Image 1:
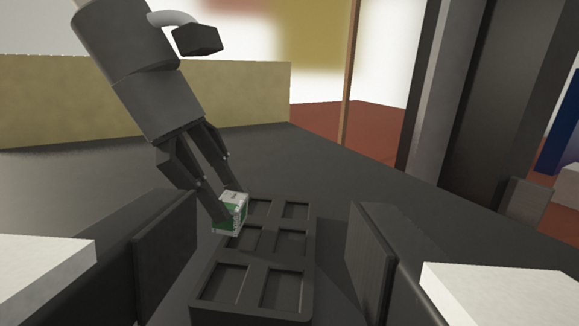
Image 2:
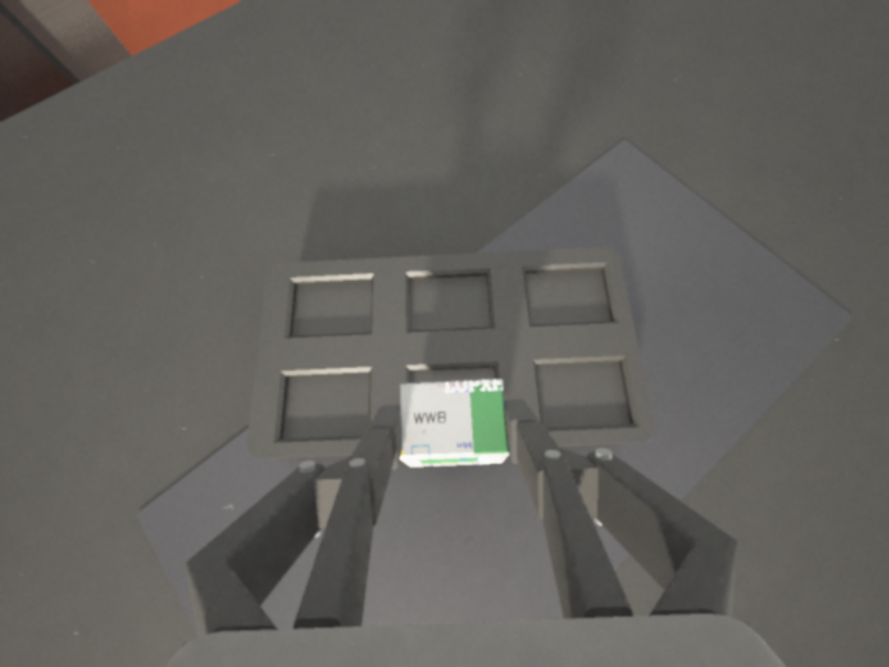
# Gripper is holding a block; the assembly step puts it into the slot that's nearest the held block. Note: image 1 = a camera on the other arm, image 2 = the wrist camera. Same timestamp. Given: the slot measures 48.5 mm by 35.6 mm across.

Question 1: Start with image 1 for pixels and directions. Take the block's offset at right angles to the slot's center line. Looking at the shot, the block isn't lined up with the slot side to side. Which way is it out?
Left

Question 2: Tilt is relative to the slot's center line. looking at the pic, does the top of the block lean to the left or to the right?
right

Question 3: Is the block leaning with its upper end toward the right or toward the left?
Its upper end is leaning toward the right.

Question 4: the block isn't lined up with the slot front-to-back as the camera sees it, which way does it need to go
forward, toward the camera

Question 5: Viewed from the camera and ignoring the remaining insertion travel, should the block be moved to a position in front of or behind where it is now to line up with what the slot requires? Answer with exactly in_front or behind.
in_front

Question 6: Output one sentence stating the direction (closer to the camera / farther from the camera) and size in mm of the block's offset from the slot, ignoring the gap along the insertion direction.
The block is 7.0 mm farther from the camera.
